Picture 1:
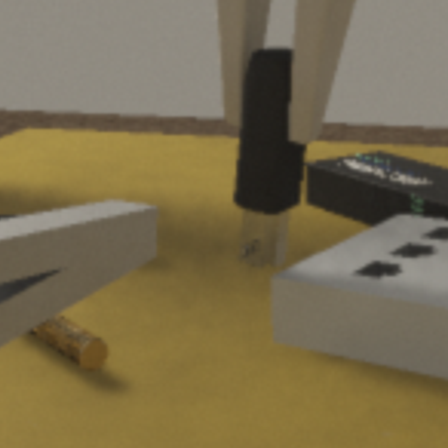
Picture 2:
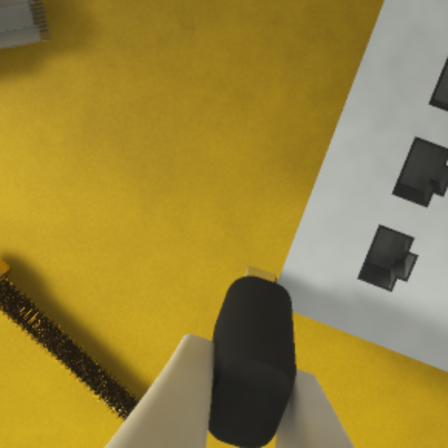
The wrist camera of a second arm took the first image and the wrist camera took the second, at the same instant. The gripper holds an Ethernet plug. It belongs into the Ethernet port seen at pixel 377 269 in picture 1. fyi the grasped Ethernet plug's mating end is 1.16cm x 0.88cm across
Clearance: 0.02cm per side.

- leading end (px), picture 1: (261, 259)
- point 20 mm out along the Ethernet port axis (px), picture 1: (375, 192)
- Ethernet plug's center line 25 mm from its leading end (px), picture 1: (270, 165)
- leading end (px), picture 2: (253, 293)
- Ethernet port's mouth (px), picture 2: (385, 258)
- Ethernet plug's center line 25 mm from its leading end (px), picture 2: (251, 336)
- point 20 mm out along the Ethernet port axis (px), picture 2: (384, 284)
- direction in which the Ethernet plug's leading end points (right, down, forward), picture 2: [0.03, -0.30, 0.95]
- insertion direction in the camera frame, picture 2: [0.16, -0.26, 0.95]
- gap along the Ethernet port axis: 3 mm
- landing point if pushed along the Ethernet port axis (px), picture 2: (256, 288)
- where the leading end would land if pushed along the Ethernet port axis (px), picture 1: (261, 272)
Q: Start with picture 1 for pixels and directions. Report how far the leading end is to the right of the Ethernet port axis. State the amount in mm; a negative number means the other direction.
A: -29
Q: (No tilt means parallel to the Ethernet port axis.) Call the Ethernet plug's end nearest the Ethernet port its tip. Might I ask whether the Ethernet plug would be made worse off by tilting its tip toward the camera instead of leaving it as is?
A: No
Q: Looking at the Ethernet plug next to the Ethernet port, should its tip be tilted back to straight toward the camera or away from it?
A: Its tip should be tilted back toward the camera.
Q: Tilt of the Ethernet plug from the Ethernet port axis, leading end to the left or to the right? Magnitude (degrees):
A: left, 7.3°
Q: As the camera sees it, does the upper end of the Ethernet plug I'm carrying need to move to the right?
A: No
